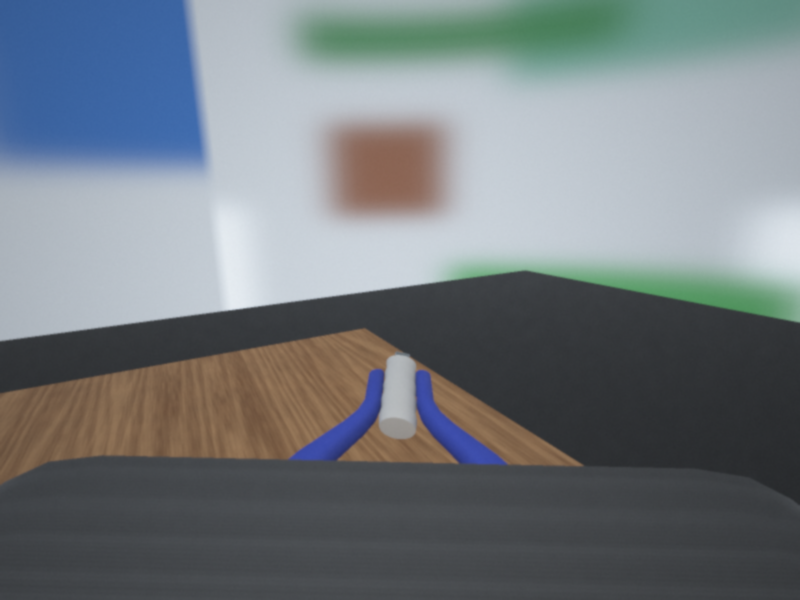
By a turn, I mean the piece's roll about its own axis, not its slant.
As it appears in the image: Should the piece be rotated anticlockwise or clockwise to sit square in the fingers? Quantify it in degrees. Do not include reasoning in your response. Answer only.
12 degrees anticlockwise
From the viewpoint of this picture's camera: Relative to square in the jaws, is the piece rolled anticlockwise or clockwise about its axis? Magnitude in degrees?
12 degrees clockwise
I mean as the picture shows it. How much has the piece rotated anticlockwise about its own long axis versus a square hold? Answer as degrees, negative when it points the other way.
-12
